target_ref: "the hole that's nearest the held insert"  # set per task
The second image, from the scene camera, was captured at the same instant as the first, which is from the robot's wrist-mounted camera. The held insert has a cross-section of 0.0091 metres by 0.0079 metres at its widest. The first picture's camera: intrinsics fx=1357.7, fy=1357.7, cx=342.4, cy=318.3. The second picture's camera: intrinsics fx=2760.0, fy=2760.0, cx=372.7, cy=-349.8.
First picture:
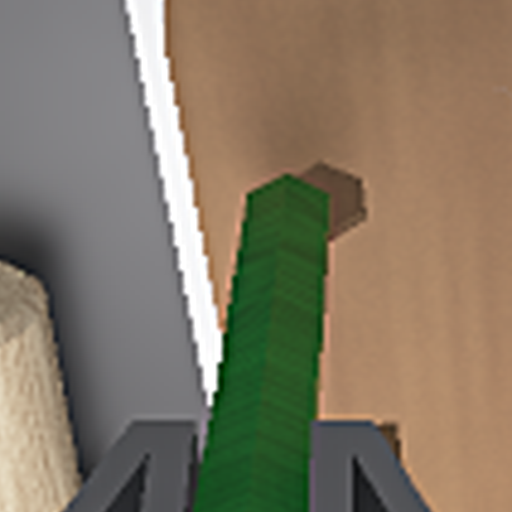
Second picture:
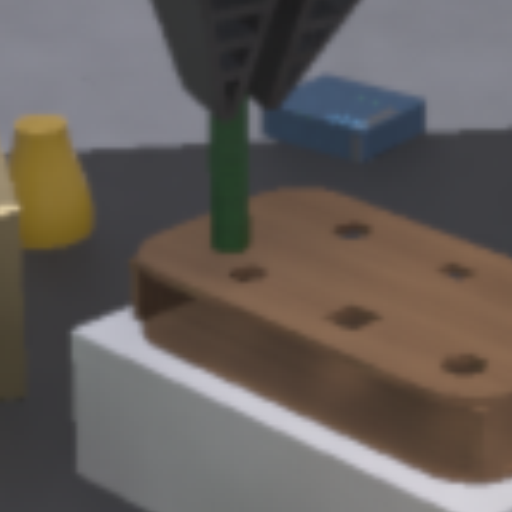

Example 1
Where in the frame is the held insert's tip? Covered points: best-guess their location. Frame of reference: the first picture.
(288, 214)
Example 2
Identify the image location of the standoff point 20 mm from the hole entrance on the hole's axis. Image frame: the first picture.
(315, 313)
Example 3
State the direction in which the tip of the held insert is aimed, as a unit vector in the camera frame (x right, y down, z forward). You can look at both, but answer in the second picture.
[0.01, 0.98, 0.19]
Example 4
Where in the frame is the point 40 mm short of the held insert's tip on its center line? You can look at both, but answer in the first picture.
(257, 492)
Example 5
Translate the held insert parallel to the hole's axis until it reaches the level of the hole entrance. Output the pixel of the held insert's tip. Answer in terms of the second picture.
(231, 274)
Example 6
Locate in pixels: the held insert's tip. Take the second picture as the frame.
(230, 247)
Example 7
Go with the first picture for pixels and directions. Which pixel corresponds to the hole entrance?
(324, 202)
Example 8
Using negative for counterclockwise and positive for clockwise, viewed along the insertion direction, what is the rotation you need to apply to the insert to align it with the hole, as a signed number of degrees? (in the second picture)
-6.4°
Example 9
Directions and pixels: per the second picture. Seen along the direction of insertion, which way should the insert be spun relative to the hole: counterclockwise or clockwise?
It should be spun counterclockwise.
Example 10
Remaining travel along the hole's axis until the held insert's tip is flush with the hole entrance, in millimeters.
6.6 mm
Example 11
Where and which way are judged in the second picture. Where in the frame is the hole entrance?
(248, 273)
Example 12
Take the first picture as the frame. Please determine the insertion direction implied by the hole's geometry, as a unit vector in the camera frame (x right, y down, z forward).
[0.03, -0.57, 0.82]
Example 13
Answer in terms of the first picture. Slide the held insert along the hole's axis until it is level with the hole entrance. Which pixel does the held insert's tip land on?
(293, 181)
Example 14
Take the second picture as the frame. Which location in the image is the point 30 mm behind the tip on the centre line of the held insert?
(228, 123)
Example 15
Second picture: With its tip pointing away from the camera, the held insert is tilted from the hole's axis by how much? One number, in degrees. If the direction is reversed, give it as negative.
-0.3
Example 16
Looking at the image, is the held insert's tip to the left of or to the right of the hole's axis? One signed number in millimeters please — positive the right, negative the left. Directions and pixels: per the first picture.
-3.4
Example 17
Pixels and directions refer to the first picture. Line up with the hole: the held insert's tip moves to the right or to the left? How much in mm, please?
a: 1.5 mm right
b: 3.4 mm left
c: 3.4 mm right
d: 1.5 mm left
c
